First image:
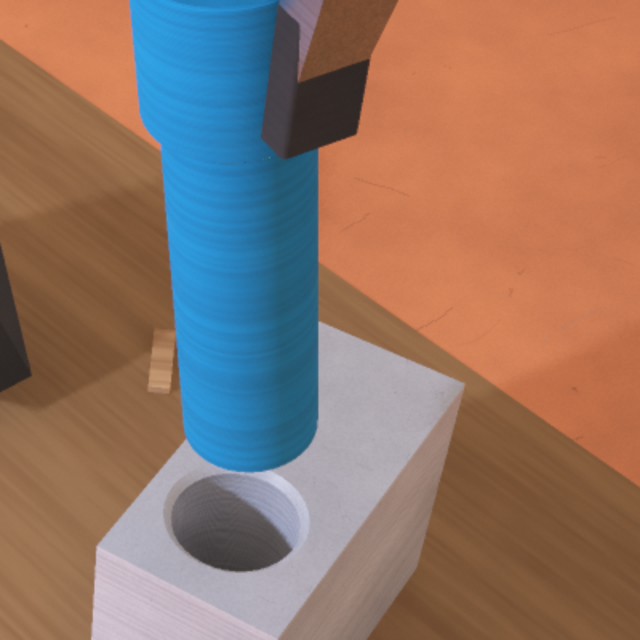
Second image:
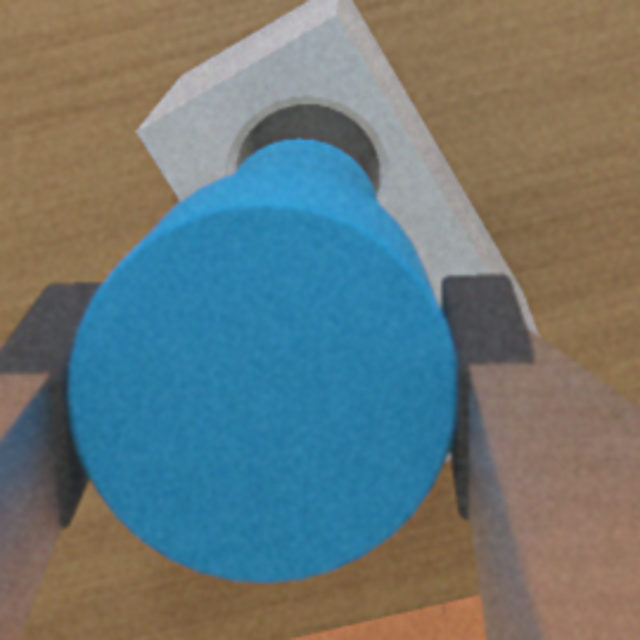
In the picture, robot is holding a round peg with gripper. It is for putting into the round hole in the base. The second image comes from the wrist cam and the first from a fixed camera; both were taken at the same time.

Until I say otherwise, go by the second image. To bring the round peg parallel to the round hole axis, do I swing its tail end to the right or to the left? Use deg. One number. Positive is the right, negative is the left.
-1
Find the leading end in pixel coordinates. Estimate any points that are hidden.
(300, 219)
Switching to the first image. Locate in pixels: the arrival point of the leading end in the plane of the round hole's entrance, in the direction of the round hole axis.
(236, 516)
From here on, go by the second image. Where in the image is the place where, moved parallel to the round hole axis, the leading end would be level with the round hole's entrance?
(306, 178)
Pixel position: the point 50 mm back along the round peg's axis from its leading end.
(291, 259)
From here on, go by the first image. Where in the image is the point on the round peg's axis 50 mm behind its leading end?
(244, 272)
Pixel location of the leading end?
(250, 421)
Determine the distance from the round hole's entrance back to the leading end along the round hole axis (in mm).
35 mm
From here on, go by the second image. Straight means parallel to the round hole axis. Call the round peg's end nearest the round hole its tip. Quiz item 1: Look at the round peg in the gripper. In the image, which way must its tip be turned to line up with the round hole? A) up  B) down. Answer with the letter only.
A
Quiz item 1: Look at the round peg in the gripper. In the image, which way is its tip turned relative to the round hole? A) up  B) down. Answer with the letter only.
B
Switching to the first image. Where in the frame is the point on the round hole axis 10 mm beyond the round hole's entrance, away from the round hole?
(239, 490)
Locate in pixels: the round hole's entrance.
(236, 516)
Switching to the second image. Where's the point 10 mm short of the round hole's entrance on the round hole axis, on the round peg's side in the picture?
(305, 188)
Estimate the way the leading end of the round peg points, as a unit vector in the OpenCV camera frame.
[-0.03, -0.09, 1.00]
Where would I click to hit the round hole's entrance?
(307, 177)
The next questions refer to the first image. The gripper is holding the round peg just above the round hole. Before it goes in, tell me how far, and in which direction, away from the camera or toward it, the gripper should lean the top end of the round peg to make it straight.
4 degrees, away from the camera
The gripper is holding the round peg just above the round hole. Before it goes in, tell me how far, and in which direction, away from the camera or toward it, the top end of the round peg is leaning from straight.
4 degrees, toward the camera
